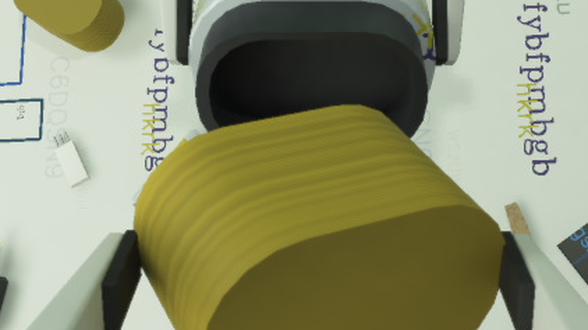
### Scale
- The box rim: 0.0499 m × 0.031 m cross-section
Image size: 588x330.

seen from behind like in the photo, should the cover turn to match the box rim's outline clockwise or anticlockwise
anticlockwise
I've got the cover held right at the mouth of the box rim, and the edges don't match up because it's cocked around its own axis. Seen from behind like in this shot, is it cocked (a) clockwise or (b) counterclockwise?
a
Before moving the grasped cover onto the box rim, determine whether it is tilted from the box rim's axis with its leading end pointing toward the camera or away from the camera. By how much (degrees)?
0.4° toward
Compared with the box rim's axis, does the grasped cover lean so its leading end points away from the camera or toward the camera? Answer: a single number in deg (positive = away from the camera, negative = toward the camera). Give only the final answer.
-0.4
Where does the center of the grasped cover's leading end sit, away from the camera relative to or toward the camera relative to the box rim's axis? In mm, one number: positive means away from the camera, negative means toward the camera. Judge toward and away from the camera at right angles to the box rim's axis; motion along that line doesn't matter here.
3
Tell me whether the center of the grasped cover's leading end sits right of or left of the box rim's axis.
left
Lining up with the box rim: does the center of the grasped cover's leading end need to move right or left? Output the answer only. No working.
right
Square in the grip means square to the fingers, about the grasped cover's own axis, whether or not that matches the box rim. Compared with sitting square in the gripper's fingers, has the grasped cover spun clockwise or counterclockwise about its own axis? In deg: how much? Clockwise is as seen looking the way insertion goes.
3.8° clockwise
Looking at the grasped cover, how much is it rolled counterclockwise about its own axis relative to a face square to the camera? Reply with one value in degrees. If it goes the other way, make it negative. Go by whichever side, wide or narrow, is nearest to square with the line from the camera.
-32.0
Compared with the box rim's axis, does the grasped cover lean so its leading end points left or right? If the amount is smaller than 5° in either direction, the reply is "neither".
left
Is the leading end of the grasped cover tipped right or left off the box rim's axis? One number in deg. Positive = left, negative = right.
26.4
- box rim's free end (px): [311, 97]
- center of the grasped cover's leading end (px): [275, 199]
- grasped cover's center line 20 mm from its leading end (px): [323, 261]
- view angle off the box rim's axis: 29.2°
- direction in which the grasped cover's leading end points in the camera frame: [-0.44, -0.49, 0.76]
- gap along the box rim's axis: 35 mm
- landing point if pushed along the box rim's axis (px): [281, 107]
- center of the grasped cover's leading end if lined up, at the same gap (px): [310, 188]
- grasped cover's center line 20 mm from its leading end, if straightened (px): [271, 266]
